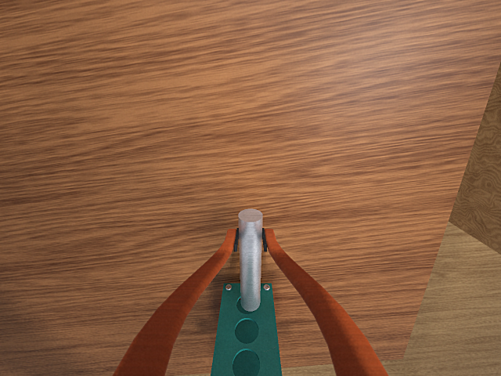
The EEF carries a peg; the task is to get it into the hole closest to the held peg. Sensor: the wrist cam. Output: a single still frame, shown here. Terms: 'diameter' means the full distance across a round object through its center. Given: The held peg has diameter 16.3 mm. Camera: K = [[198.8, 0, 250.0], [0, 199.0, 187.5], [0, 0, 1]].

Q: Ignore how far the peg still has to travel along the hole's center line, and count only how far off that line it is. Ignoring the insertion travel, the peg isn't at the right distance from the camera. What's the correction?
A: Move it farther from the camera.
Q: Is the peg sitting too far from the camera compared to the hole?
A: No
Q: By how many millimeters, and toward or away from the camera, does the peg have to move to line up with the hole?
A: 6.4 mm away from the camera.
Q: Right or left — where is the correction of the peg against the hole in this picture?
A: Left
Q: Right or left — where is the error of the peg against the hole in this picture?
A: Right
